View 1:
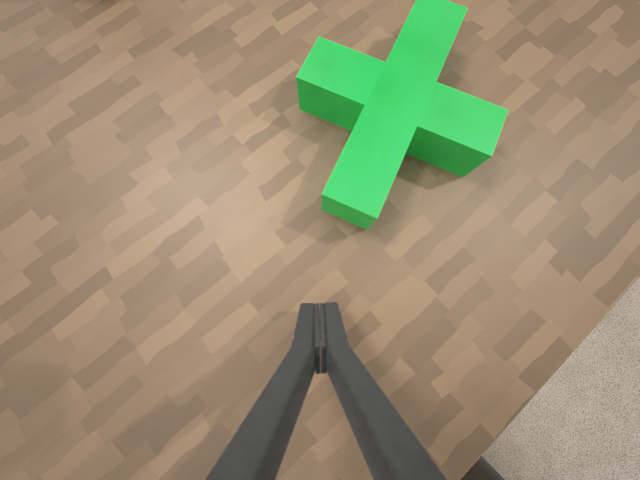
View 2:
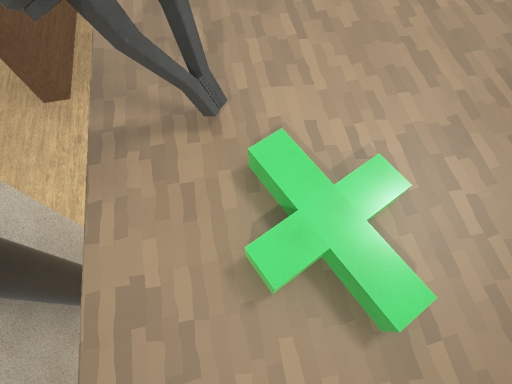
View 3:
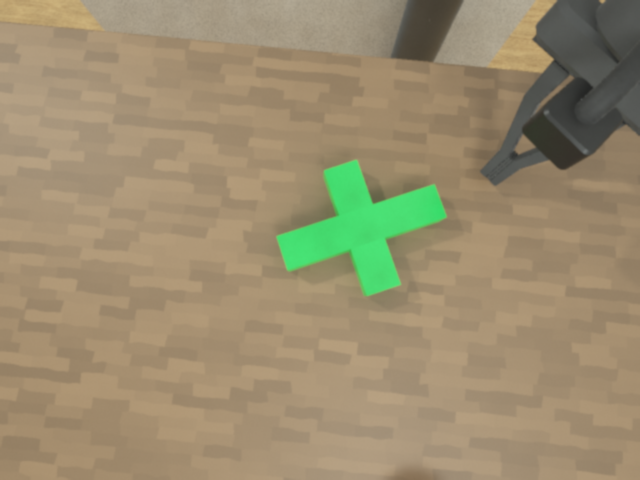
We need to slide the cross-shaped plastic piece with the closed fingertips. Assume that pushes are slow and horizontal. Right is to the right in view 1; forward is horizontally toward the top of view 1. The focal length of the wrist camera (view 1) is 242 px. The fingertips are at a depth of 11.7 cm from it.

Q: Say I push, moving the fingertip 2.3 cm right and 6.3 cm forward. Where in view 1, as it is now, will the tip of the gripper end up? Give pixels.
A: [363, 191]

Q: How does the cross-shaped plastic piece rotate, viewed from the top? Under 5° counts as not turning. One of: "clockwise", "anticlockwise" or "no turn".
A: no turn
